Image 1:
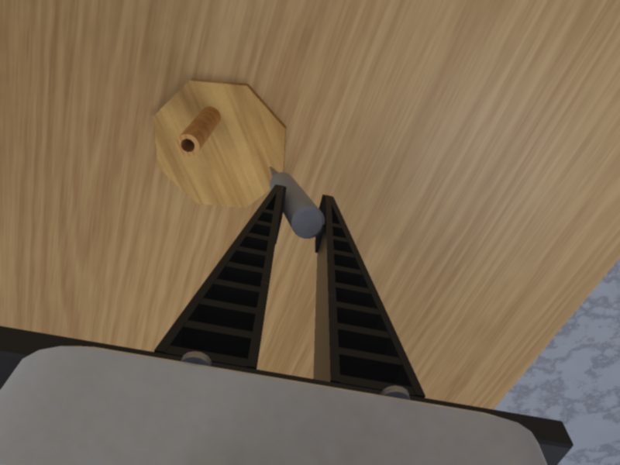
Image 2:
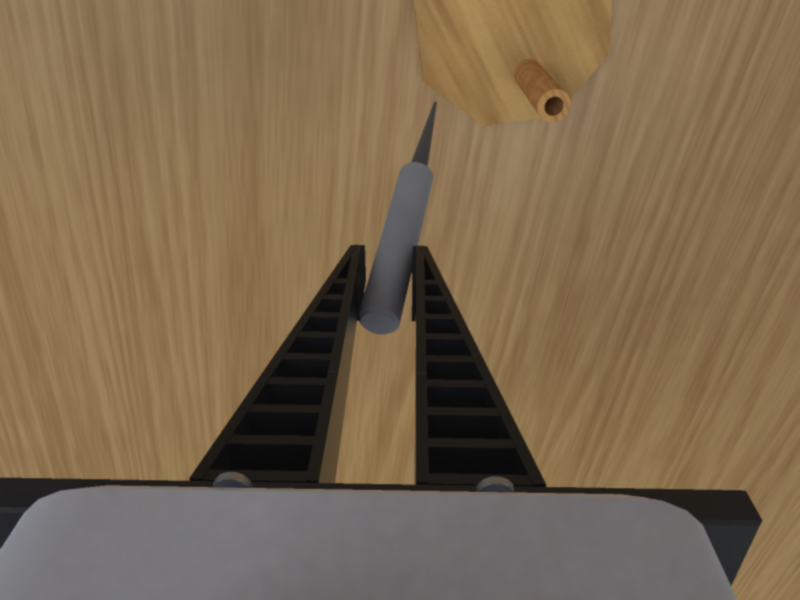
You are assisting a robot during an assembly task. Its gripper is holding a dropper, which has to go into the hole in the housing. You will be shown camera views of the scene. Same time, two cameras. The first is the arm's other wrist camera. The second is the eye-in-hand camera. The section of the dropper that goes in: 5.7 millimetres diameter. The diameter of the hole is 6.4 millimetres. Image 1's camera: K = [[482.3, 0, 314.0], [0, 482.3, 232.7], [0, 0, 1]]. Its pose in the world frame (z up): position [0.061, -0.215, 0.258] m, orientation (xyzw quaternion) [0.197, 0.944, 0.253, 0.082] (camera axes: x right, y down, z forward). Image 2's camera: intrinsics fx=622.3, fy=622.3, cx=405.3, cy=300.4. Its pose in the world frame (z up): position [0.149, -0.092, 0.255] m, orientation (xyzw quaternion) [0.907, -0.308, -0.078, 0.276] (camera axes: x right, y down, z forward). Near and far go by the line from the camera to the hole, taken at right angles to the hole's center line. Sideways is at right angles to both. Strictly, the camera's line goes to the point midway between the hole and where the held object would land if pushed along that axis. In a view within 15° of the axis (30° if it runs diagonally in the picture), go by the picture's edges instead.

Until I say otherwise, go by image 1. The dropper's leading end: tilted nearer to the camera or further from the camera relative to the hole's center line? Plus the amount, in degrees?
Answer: 19° further
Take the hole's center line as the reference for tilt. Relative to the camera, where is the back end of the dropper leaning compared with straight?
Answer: Toward the camera
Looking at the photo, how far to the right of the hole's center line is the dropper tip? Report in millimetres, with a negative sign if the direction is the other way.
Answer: 38
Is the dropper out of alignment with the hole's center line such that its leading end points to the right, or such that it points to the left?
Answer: Left
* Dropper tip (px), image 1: (270, 167)
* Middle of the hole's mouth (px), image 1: (187, 145)
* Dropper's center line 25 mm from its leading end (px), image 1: (277, 177)
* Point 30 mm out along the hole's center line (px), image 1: (167, 171)
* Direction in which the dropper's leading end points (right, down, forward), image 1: [-0.20, -0.30, 0.93]
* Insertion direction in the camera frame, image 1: [0.05, -0.51, 0.86]
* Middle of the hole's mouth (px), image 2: (553, 106)
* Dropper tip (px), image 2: (435, 103)
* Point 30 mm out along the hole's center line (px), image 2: (577, 136)
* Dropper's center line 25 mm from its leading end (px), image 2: (423, 148)
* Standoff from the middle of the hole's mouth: 0 mm
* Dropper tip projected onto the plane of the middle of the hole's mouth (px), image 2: (435, 102)
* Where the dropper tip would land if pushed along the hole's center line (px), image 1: (270, 167)
